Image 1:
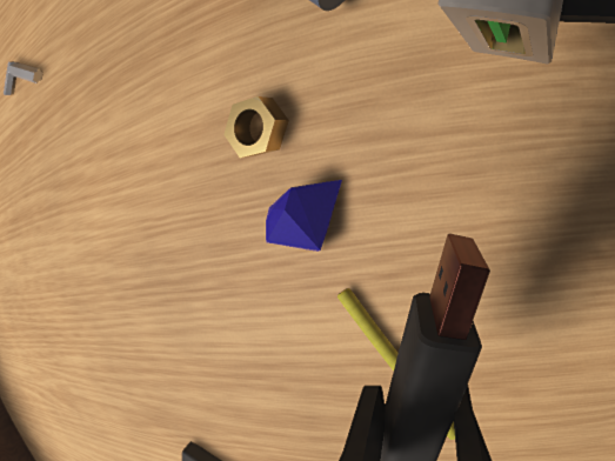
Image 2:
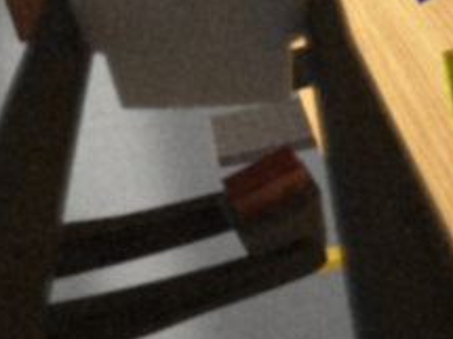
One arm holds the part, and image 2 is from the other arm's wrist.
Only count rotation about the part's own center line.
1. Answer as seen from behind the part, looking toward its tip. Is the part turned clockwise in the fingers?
Yes

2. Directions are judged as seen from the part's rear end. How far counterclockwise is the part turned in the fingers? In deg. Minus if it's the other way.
-6

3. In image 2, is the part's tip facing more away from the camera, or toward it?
Toward
